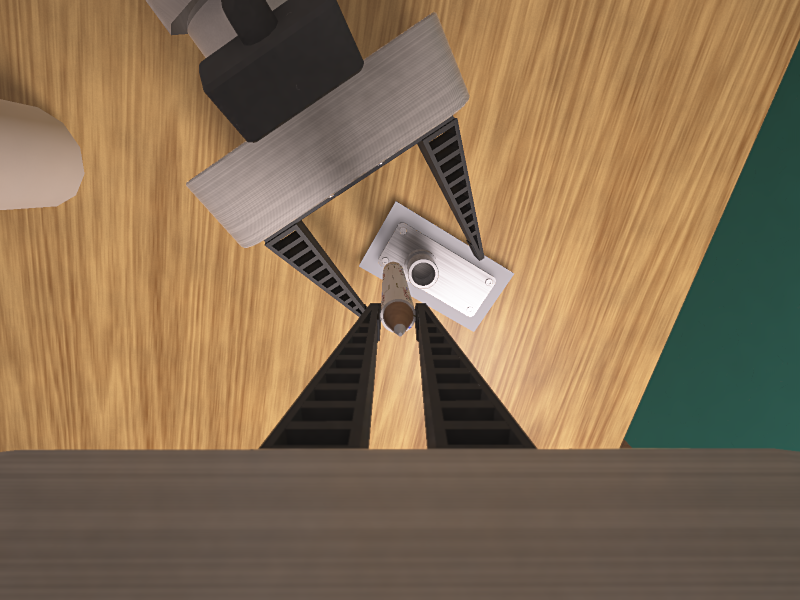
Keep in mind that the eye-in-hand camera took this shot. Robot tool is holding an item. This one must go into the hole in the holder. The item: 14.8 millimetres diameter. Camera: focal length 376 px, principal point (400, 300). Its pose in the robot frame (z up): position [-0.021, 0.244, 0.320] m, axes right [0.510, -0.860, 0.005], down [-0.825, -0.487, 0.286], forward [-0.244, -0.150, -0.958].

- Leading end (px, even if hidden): (393, 271)
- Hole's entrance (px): (423, 274)
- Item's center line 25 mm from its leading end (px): (393, 277)
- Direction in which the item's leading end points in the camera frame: [-0.04, -0.23, 0.97]
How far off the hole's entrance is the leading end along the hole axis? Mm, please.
Hard to tell from nearly end-on: probably 0 to 19 mm. A side view would help.
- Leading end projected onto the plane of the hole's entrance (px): (393, 271)
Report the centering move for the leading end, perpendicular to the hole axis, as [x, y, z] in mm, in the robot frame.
[9.4, -19.5, 0.0]
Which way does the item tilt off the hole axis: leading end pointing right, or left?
Left
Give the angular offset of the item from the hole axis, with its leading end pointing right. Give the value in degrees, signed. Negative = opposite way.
-1.8
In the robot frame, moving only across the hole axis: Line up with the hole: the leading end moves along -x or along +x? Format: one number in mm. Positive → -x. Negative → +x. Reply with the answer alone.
-9
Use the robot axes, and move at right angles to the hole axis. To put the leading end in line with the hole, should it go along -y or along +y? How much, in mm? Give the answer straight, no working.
20 mm -y
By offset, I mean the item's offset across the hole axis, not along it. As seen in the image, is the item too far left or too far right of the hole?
Too far left
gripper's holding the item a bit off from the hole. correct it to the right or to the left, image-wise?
to the right
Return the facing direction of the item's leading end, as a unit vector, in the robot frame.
[-0.06, 0.00, -1.00]
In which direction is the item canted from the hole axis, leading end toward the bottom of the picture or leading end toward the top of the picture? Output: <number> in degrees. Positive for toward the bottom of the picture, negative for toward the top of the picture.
+3.1
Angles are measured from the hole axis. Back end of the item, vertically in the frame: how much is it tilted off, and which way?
3.1°, up
